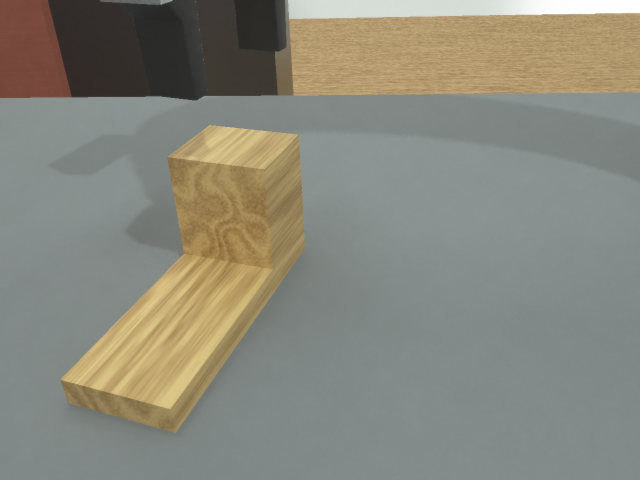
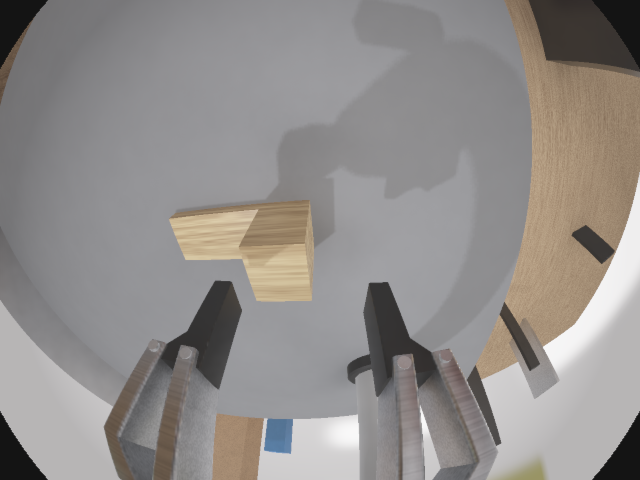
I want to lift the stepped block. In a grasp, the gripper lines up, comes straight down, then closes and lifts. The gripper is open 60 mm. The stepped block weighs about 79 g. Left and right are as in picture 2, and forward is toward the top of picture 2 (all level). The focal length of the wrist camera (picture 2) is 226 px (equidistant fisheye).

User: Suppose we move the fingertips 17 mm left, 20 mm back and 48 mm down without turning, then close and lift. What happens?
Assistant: It's held firmly, and lifts cleanly.

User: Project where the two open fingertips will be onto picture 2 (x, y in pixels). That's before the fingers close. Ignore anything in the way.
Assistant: (239, 265) and (325, 266)

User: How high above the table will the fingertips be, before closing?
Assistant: 38 mm

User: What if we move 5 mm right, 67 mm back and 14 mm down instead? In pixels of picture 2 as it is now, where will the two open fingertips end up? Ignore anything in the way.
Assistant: (272, 345) and (356, 346)

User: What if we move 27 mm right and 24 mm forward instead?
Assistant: (289, 257) and (435, 255)

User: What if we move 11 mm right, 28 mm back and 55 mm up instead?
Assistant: (253, 429) and (394, 429)

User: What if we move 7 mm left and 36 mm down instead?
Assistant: (243, 252) and (344, 252)

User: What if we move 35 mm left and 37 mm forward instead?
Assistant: (151, 230) and (281, 228)

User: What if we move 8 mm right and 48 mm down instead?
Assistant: (271, 241) and (367, 241)

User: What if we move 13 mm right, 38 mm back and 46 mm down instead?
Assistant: (284, 287) and (367, 286)

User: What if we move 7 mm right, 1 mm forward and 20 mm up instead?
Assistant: (241, 330) and (390, 331)
